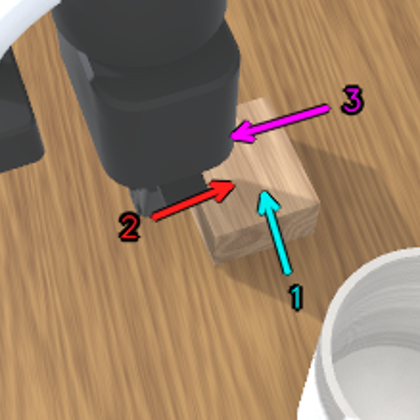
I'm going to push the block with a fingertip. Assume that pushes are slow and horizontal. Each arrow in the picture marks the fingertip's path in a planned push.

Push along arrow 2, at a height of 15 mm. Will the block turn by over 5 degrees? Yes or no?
No
